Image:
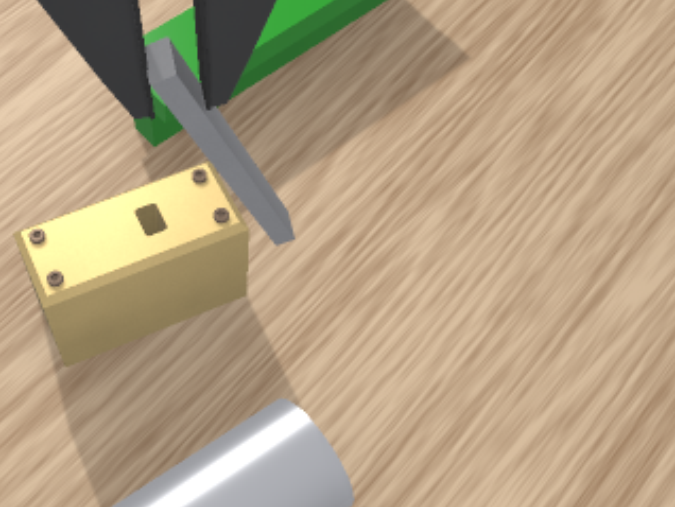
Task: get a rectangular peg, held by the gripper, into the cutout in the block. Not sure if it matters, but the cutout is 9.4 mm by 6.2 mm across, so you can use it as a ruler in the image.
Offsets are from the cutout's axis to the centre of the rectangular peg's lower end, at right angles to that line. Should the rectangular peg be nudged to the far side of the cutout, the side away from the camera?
Yes
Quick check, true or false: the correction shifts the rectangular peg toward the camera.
False
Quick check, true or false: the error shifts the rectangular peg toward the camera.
True
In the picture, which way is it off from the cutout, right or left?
right
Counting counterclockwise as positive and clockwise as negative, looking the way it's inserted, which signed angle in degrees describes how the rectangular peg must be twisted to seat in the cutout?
15°
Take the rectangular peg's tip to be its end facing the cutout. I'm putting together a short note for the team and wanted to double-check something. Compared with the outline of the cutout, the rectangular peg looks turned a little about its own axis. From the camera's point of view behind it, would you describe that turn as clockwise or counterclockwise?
Clockwise
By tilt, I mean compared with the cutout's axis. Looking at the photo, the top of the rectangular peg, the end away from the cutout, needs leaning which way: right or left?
right
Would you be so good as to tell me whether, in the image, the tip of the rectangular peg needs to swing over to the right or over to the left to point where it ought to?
It needs to swing 20° over to the left.
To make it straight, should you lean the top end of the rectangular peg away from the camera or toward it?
away
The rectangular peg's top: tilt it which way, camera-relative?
Away from the camera.
